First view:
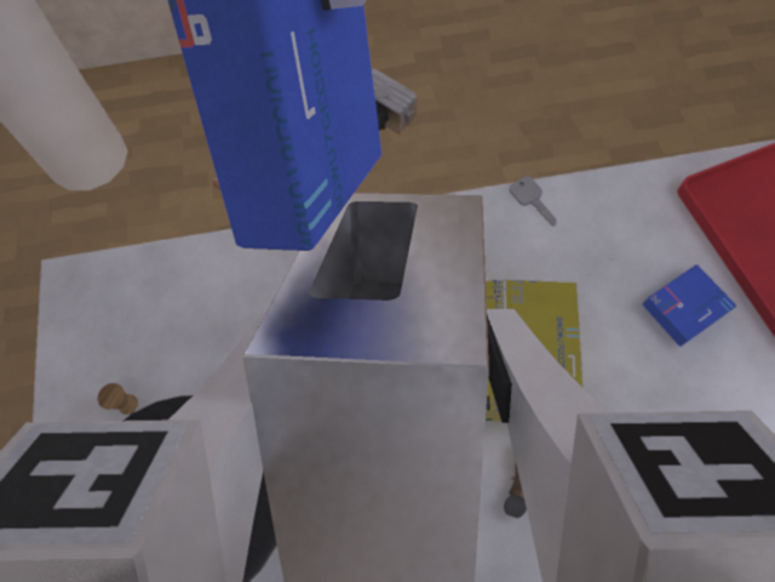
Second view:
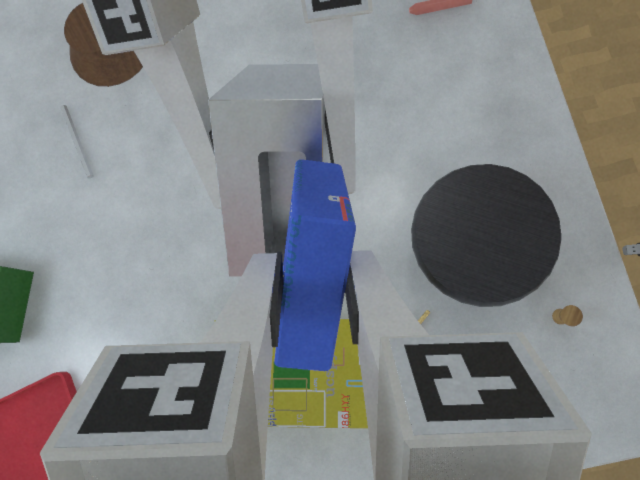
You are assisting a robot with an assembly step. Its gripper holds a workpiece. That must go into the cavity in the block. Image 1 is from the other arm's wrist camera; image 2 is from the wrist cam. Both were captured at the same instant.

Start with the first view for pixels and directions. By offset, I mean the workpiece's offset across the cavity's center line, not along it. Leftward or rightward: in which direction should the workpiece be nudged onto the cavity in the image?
Rightward
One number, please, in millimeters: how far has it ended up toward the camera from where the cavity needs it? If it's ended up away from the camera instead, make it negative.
-1.5 mm
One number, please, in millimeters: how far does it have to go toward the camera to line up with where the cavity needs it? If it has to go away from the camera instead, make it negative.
+1.5 mm
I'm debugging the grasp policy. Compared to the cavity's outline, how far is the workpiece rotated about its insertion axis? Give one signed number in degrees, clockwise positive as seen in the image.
9°
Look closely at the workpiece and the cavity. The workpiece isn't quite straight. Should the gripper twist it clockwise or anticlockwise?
anticlockwise
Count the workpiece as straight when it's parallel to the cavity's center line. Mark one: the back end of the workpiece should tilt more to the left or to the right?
right
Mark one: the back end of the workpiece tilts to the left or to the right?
left
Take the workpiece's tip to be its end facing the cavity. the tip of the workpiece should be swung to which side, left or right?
left
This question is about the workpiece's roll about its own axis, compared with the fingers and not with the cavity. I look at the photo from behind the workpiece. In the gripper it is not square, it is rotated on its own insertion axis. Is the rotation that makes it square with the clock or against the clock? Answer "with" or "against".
against
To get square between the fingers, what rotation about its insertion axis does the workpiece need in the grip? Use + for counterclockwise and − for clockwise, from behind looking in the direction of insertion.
9°
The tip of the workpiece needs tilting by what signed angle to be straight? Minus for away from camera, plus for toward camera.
+2°
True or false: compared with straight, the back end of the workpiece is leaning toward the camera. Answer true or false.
true
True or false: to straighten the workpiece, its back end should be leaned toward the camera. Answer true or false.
false
